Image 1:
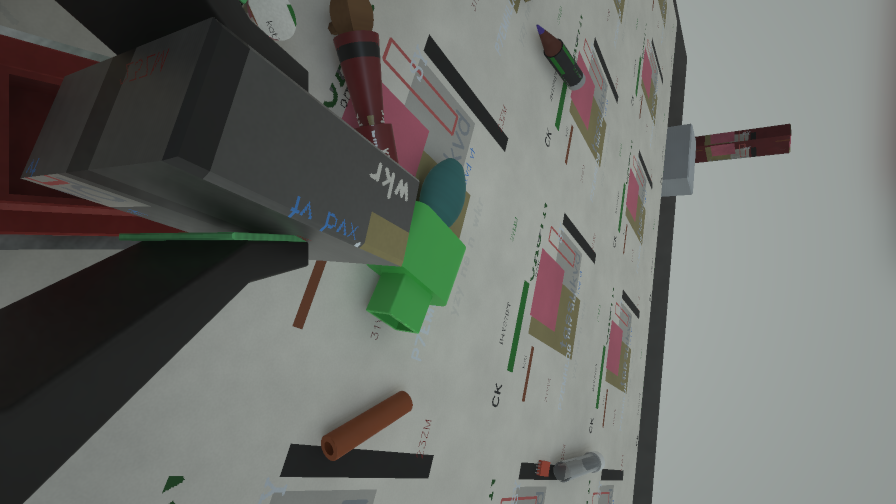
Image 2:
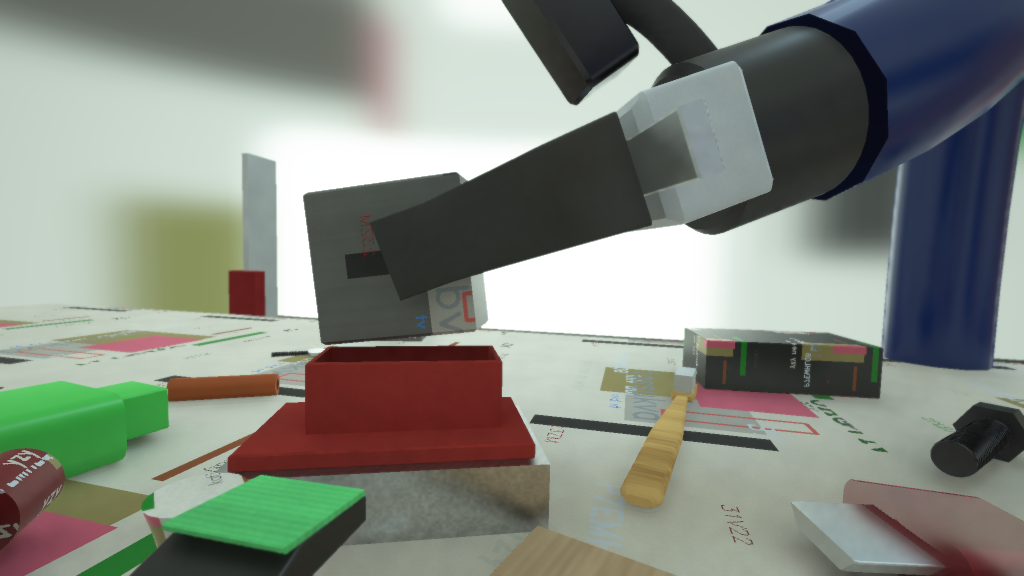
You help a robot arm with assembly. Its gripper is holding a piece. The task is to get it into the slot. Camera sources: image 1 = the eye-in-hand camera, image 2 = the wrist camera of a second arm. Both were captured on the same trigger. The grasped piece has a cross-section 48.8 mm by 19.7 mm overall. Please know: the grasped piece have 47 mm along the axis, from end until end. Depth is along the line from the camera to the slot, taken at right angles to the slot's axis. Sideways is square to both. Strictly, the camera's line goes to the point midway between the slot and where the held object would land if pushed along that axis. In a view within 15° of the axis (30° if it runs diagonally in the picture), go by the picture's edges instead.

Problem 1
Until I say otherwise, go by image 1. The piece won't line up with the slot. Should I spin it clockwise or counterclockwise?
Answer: Spin it 16.6° counterclockwise.
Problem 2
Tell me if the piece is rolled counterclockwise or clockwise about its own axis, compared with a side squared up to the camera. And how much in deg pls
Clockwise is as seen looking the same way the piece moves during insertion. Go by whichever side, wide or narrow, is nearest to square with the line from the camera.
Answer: clockwise, 27.8°
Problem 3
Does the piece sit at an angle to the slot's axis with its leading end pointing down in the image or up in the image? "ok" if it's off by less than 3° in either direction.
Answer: up
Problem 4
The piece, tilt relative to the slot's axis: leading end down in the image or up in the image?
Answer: up
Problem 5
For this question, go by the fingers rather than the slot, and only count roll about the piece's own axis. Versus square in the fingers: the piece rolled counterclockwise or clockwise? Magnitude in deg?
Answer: clockwise, 16.5°
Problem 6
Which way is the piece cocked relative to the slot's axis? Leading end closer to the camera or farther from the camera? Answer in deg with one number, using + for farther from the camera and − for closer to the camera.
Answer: -5.6
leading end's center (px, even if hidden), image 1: (180, 183)
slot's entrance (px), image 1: (167, 157)
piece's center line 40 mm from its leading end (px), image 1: (306, 175)
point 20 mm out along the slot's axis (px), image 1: (207, 144)
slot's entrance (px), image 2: (409, 353)
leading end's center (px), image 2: (408, 334)
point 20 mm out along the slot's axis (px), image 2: (410, 288)
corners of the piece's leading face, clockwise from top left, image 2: (326, 345), (353, 336), (485, 323), (474, 331)
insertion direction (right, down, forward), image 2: [-0.02, 1.00, 0.06]
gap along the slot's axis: 4.9 mm
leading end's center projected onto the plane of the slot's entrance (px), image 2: (408, 349)
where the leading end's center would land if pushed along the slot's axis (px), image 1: (171, 185)
